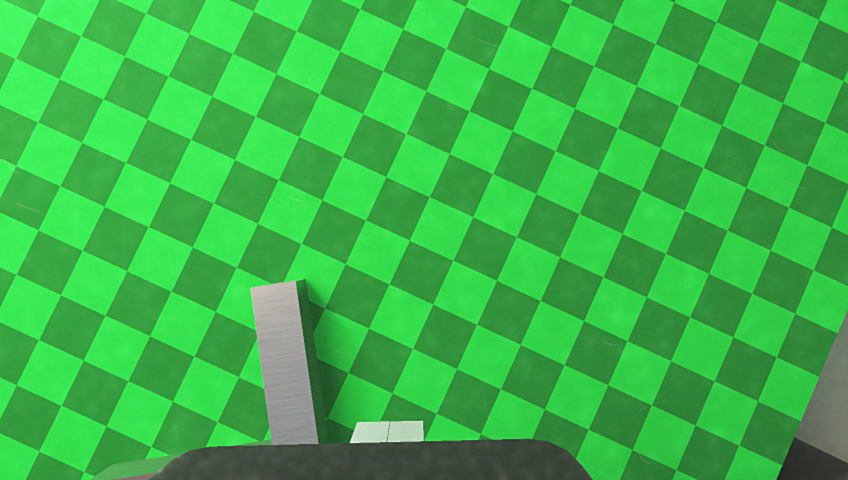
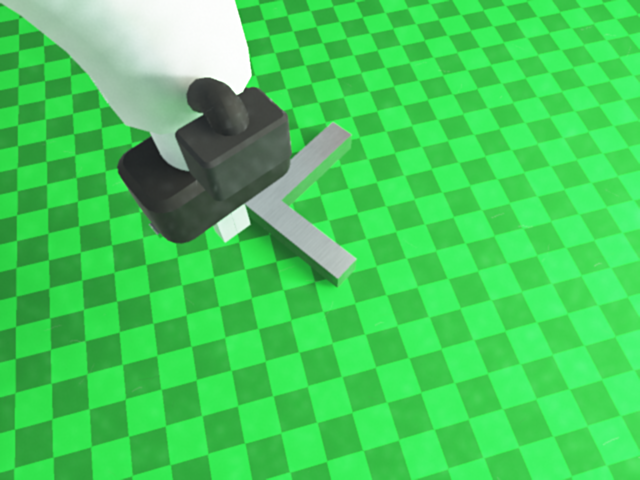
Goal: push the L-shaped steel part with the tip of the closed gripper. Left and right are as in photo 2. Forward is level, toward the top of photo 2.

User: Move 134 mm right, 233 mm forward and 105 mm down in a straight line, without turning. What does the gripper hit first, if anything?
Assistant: Nothing
